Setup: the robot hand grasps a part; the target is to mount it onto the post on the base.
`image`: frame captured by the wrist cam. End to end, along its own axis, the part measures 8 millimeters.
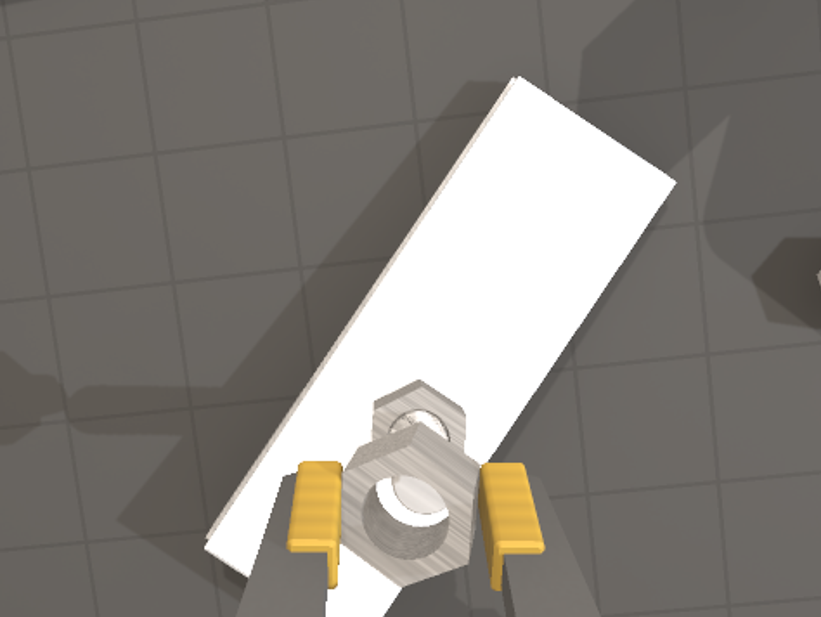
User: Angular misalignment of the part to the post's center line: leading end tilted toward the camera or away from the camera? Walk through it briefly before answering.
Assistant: Leading end at [416, 487]
10 mm back along its center line: [402, 523]
If it were straight, that would be at [420, 513]
The difference has a component of 8.2 px away from the camera
At about 8.35 px/mm, that's 8.2 / 8.35 = 1.0 mm
Its rear end leans asin(1.0 / 10) = 6° that way, so its leading end points toward the camera
Answer: Toward

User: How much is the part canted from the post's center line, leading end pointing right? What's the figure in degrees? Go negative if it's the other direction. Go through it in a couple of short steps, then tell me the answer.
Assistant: Leading end at [416, 487]
10 mm back along its center line: [402, 523]
If it were straight, that would be at [420, 513]
The difference has a component of 19.5 px left
At about 8.41 px/mm, that's 19.5 / 8.41 = 2.3 mm
Its rear end leans asin(2.3 / 10) = 13° that way, so its leading end points right
Answer: +13

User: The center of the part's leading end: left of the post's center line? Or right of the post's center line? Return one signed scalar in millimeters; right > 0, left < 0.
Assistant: -1.4

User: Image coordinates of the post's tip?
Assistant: [426, 481]

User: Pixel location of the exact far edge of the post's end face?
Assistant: [431, 514]

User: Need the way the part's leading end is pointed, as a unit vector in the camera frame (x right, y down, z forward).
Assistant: [0.21, -0.16, 0.96]

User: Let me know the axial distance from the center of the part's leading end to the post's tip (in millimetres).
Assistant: 9.5 mm

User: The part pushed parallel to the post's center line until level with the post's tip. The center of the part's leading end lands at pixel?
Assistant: [413, 467]
